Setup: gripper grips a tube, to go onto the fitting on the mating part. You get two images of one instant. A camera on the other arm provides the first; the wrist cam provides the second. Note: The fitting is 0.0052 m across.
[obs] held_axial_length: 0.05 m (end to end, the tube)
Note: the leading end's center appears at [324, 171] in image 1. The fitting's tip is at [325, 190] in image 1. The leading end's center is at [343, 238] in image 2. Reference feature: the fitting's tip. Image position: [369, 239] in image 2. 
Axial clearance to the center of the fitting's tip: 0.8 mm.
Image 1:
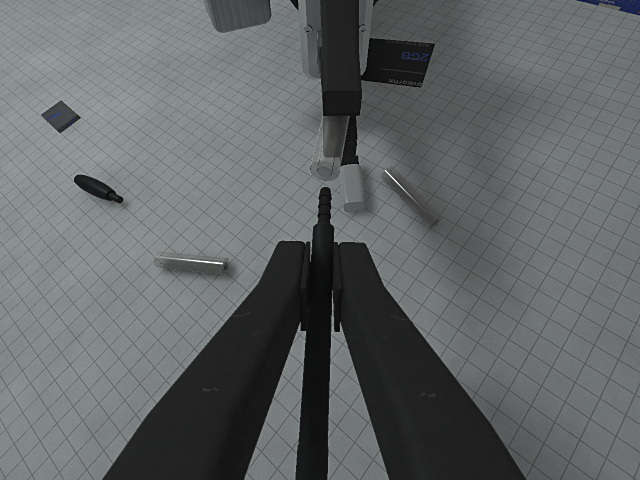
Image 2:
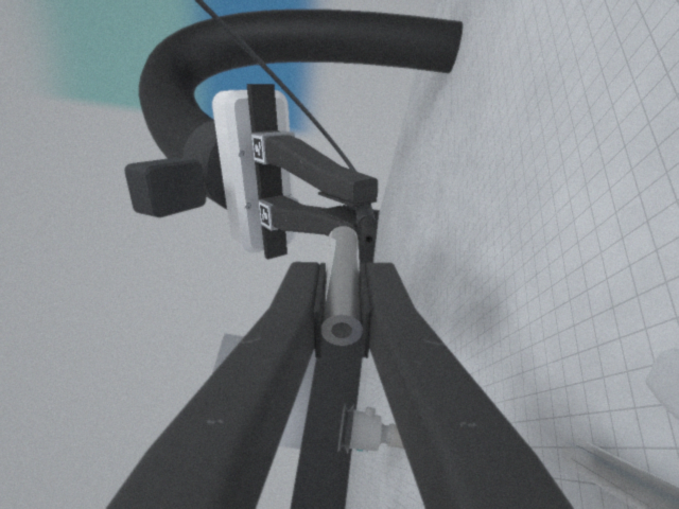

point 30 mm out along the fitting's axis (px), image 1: [328, 136]
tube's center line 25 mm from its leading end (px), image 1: [334, 125]
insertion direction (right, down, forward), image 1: [-0.05, 0.86, -0.51]
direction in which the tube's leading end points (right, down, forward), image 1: [-0.16, 0.85, -0.49]
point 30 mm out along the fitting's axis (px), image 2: [375, 276]
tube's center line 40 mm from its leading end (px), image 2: [342, 306]
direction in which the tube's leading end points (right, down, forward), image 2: [0.02, -0.52, 0.85]
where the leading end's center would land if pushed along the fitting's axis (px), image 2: [343, 238]
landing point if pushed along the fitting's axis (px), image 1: [324, 173]
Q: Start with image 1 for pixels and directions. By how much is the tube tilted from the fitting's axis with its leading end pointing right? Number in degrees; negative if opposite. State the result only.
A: -7
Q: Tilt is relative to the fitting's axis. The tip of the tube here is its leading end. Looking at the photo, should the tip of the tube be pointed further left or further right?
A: It should be pointed further right.
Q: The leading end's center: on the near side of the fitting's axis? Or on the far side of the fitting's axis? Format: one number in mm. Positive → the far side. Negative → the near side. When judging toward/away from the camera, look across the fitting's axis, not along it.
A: -9.9
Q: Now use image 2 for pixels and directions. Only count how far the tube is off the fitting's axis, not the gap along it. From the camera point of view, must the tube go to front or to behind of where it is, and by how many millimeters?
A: To behind, 1.3 mm
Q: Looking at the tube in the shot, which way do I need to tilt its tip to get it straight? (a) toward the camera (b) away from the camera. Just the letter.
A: b
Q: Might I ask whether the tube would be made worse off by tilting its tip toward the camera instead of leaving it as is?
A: Yes
